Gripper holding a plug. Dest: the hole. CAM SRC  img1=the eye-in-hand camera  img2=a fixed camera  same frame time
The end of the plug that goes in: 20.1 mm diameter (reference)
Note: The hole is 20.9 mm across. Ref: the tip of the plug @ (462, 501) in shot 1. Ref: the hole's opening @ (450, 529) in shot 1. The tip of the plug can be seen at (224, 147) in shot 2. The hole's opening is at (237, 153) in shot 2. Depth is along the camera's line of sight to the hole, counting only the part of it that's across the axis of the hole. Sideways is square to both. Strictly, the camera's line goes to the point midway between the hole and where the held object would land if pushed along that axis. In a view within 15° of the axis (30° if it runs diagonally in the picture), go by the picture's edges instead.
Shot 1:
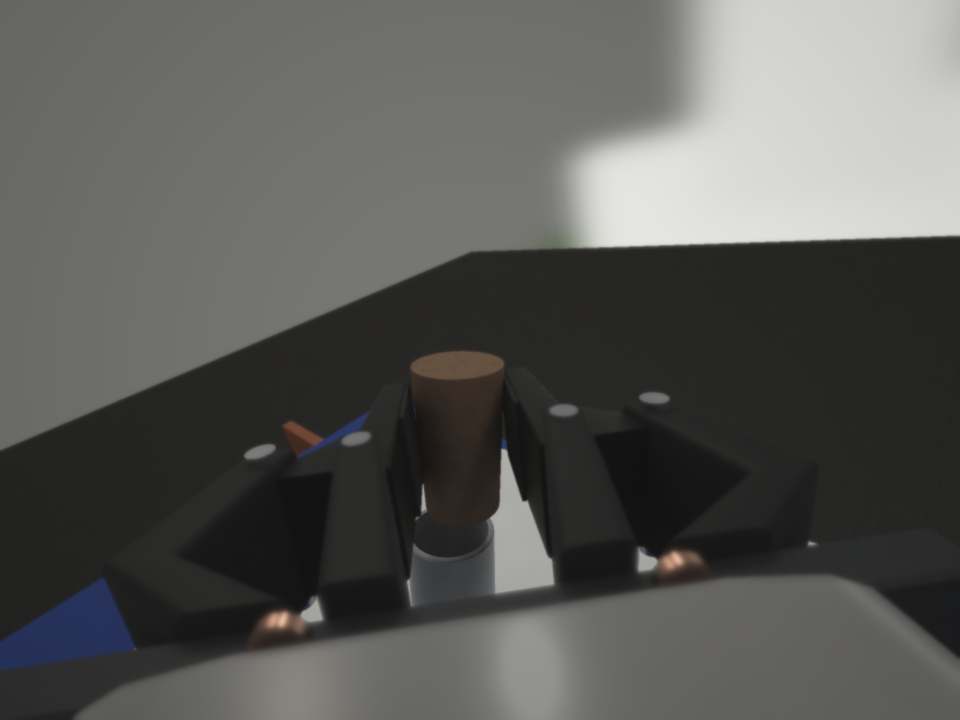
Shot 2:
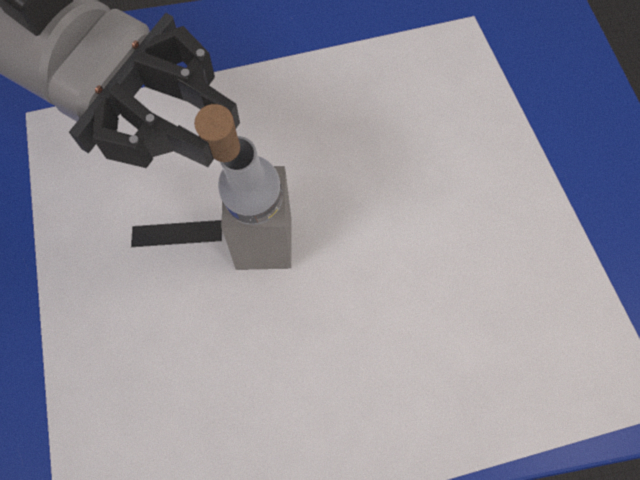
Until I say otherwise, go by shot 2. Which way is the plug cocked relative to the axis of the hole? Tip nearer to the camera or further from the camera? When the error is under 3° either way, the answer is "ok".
ok
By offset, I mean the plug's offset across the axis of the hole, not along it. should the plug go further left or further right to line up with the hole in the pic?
further right
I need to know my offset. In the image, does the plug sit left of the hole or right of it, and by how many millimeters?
Left of it, 5.8 mm
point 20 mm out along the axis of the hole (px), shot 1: (446, 463)
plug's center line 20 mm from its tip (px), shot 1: (459, 429)
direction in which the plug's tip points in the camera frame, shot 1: [0.03, 0.96, 0.29]
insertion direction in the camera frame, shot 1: [0.03, 0.96, 0.29]
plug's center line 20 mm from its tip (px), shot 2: (218, 134)
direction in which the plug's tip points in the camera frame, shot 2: [0.01, 0.23, 0.97]
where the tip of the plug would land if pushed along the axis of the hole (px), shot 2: (227, 154)
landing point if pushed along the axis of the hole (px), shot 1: (464, 540)
